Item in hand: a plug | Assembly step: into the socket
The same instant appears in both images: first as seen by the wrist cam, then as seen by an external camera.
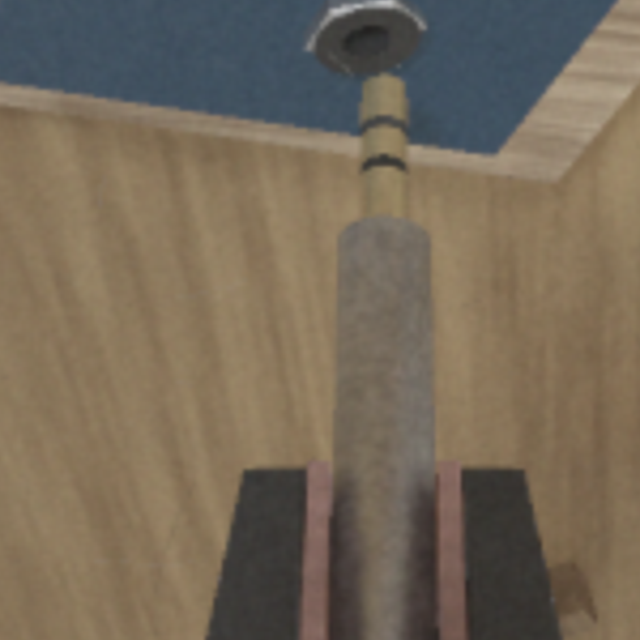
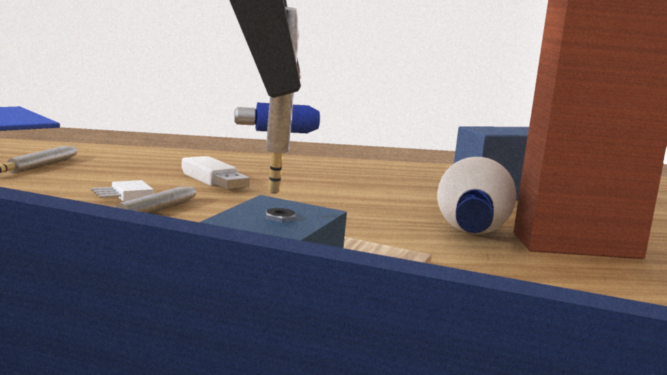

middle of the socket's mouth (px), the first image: (367, 41)
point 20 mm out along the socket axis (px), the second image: (285, 148)
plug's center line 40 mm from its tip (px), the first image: (384, 605)
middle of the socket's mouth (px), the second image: (280, 212)
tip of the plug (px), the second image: (273, 191)
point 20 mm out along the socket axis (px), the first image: (408, 256)
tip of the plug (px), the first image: (384, 83)
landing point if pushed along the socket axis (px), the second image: (272, 211)

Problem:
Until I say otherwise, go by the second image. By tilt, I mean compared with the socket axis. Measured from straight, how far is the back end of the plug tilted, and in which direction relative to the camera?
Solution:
9°, toward the camera

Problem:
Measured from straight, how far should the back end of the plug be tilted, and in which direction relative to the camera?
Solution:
9°, away from the camera
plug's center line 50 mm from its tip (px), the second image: (287, 28)
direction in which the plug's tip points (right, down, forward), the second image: [-0.10, 0.91, 0.40]
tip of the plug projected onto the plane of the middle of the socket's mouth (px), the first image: (371, 21)
